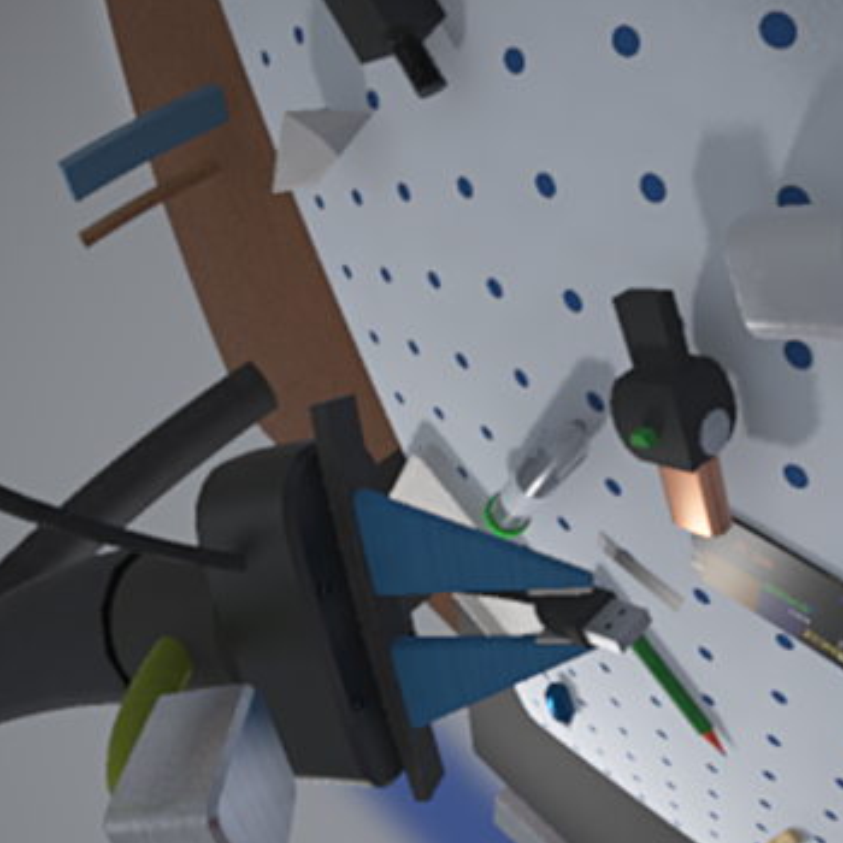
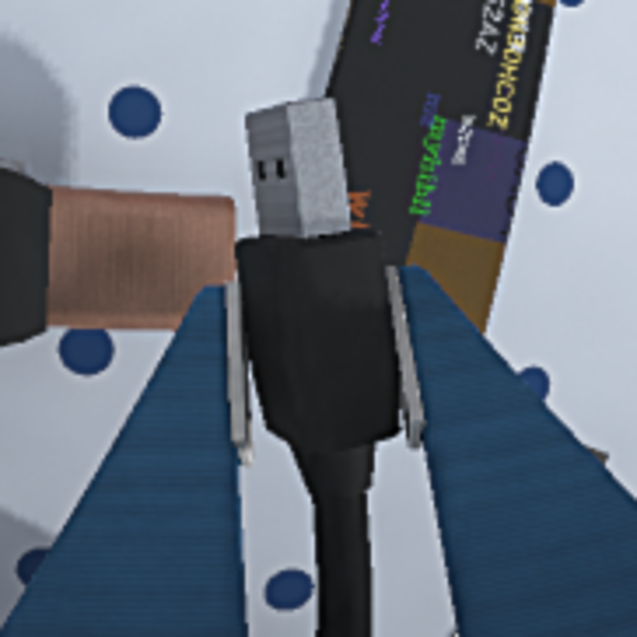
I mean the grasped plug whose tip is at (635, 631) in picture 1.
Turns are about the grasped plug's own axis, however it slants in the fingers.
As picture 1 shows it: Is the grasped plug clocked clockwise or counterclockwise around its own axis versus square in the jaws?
counterclockwise
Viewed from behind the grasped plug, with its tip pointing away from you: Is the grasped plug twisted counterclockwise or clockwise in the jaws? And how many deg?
clockwise, 20°
